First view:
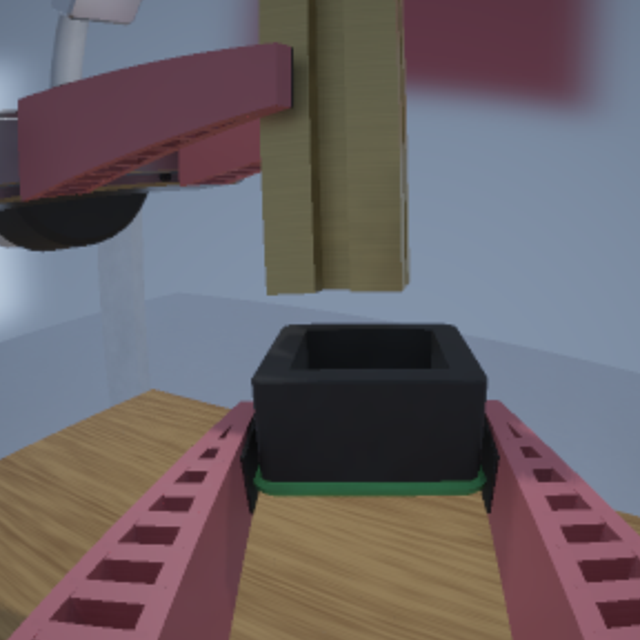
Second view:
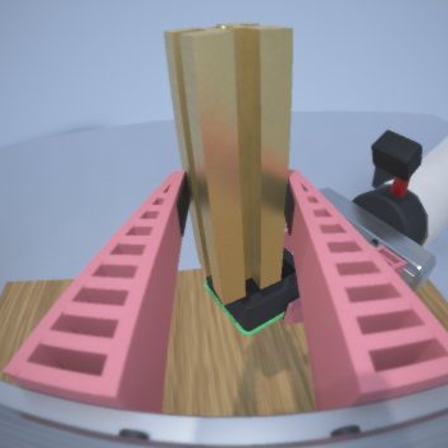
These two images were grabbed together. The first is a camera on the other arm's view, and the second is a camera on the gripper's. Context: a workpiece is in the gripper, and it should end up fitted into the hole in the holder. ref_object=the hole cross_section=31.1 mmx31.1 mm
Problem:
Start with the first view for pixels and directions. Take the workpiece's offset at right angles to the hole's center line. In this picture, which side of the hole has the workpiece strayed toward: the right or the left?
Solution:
It has strayed toward the left.
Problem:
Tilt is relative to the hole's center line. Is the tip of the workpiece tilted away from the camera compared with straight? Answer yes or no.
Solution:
no
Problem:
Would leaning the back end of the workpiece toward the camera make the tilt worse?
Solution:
No
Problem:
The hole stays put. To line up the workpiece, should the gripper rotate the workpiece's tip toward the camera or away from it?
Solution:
Rotate the tip 5° away from the camera.
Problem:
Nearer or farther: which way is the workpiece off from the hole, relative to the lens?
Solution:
Farther
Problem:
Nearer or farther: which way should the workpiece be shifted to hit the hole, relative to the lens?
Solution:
Nearer
